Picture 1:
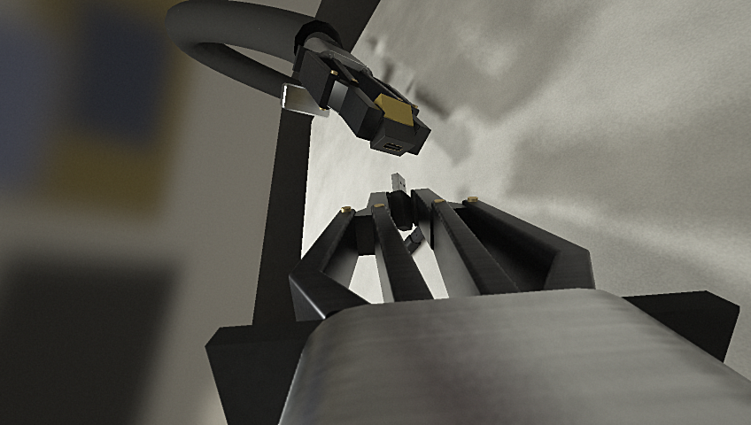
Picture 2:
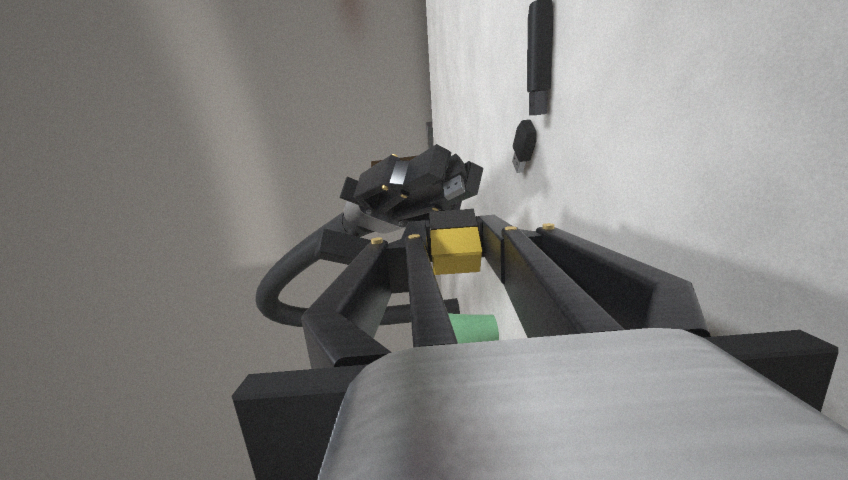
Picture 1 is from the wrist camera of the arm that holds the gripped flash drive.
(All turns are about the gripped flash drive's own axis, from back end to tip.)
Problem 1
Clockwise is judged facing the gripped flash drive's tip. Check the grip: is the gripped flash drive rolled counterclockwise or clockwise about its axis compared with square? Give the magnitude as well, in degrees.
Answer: 25.6° clockwise
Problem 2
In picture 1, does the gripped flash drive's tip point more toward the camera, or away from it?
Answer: away
